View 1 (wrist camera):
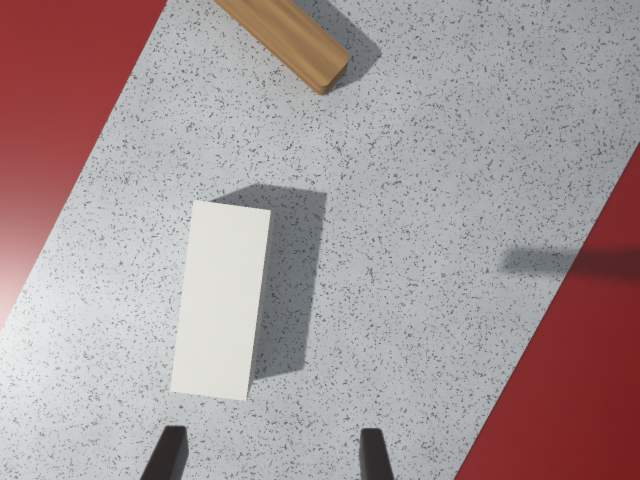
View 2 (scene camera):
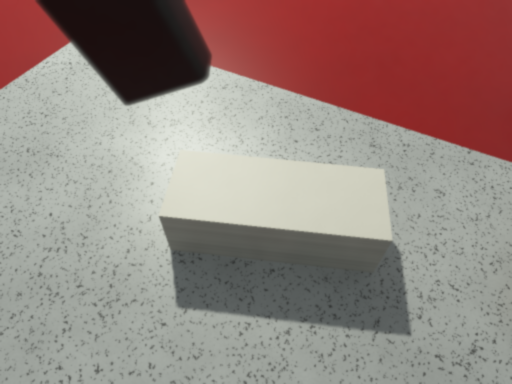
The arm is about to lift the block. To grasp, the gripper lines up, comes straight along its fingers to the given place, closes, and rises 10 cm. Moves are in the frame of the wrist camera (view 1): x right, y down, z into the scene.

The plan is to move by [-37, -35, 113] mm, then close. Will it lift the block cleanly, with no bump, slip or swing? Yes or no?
Yes

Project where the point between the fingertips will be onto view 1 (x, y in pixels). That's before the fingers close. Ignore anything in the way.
[224, 283]

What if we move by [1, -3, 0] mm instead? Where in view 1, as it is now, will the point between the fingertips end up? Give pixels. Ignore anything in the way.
[278, 432]

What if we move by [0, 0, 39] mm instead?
[283, 397]
